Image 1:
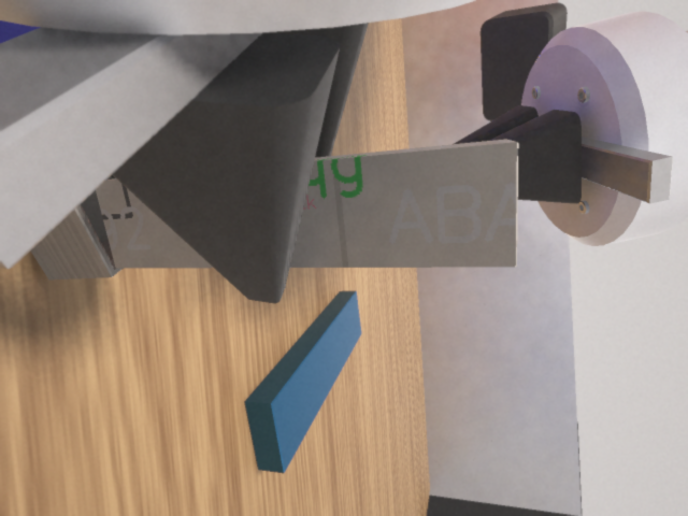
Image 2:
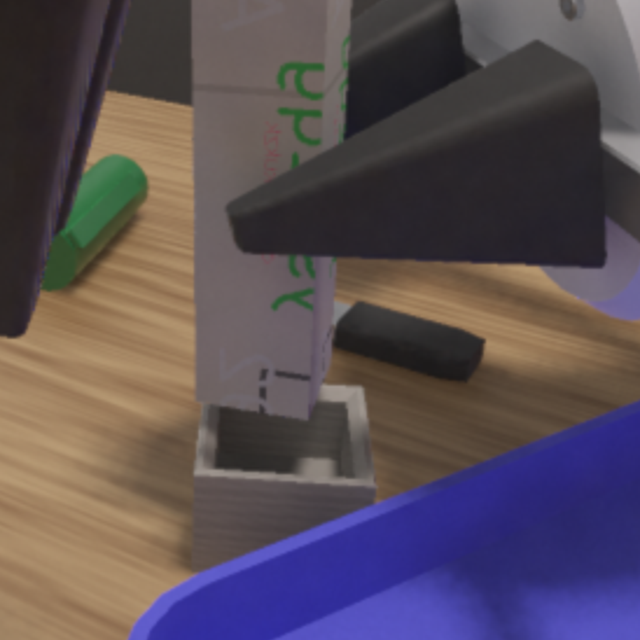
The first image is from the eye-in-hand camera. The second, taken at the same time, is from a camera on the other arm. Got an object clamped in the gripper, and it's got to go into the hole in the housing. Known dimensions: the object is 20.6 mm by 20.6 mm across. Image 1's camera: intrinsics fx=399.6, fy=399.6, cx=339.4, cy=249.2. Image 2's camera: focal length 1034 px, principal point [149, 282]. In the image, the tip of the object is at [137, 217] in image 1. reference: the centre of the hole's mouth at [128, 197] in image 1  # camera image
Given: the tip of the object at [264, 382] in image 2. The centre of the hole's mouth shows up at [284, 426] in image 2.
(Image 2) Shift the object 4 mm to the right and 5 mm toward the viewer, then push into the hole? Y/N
No. Turn the object 14° anticlockwise, as seen from its tail end. Then make that move, and guide it straight in.
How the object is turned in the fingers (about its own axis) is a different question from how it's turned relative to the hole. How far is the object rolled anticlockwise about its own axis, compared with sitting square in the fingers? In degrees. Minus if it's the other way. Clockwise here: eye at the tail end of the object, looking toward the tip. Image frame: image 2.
-27
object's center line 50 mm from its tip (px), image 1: [319, 207]
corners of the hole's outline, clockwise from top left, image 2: [220, 386], [347, 394], [356, 472], [213, 462]
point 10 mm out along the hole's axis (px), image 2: [287, 380]
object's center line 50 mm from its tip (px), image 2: [271, 122]
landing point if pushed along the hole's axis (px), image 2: [263, 408]
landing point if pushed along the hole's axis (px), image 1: [120, 219]
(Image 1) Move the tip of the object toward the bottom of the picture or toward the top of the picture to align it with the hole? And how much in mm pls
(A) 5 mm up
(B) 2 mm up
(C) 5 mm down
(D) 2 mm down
A
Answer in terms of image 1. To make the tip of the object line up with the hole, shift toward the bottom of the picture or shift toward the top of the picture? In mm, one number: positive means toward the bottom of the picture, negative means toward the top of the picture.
-5
